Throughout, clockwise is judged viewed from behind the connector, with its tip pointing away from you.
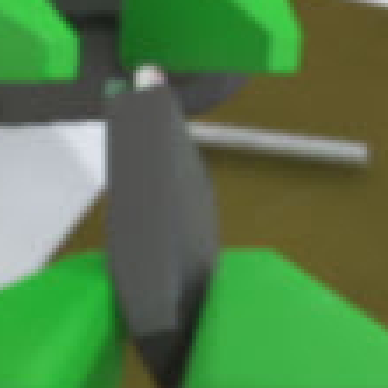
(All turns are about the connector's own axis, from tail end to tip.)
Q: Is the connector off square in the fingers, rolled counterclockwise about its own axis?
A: Yes
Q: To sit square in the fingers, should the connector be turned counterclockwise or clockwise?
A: Clockwise
